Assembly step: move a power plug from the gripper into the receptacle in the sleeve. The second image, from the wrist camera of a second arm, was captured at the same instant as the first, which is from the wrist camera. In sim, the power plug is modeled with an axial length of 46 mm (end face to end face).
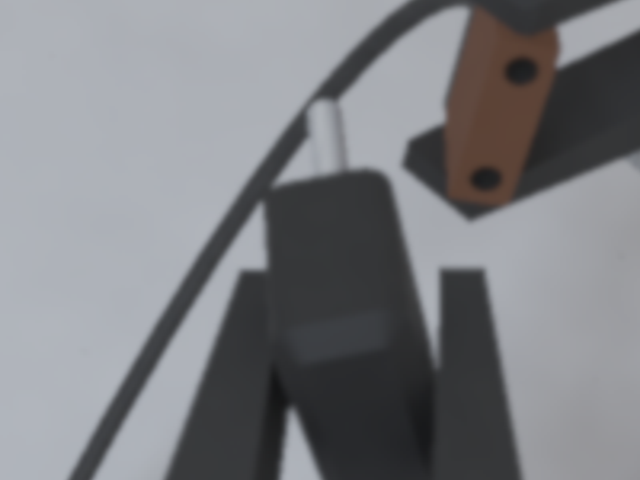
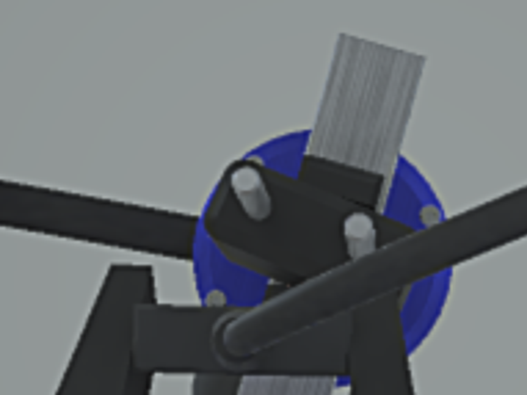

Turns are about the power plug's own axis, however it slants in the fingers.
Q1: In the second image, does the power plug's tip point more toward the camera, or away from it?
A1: toward
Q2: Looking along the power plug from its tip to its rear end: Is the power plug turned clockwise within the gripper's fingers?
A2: yes
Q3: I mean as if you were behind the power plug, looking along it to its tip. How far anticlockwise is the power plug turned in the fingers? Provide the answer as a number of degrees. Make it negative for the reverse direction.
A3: 7
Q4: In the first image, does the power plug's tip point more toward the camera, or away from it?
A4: away
